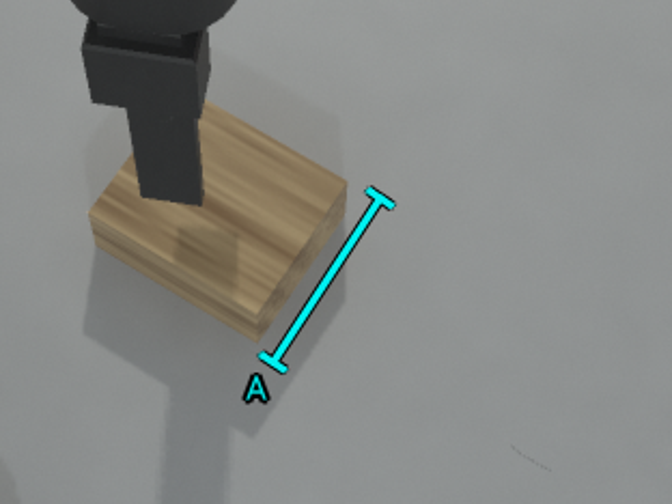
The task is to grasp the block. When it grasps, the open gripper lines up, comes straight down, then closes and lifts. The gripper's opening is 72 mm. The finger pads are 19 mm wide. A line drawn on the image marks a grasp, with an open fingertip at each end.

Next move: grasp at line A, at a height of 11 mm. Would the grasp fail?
Yes
